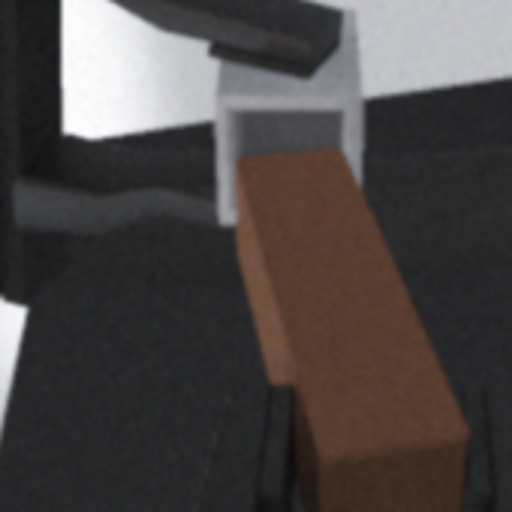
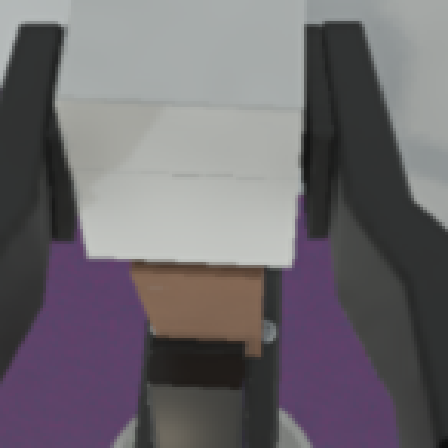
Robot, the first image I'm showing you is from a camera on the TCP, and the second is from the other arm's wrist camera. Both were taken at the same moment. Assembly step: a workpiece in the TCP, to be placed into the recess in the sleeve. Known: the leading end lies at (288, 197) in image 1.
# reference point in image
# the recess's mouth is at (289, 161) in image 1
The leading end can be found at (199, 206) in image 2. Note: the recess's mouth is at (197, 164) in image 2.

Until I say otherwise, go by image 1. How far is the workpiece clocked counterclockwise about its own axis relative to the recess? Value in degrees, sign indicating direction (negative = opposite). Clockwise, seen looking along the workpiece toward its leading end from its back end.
0.0
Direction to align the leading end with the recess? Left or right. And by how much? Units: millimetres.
0 mm
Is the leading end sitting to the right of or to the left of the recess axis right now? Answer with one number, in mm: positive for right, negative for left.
0
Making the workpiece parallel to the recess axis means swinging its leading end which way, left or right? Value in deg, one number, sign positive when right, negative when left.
10.5
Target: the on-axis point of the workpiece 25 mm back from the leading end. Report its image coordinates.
(316, 279)
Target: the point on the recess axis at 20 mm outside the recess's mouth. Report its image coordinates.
(288, 220)
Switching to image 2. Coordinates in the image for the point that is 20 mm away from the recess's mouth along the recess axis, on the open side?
(200, 227)
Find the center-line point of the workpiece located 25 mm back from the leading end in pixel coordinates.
(205, 244)
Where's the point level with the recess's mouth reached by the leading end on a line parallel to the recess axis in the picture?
(197, 164)
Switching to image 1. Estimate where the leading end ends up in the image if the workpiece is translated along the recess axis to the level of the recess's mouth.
(289, 161)
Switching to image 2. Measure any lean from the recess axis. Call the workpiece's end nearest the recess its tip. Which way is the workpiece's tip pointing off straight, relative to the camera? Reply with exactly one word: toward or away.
toward
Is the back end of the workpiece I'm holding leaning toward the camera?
No.
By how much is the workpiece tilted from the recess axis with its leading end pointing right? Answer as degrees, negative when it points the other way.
-1.5
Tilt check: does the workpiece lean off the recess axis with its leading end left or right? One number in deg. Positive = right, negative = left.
-1.5
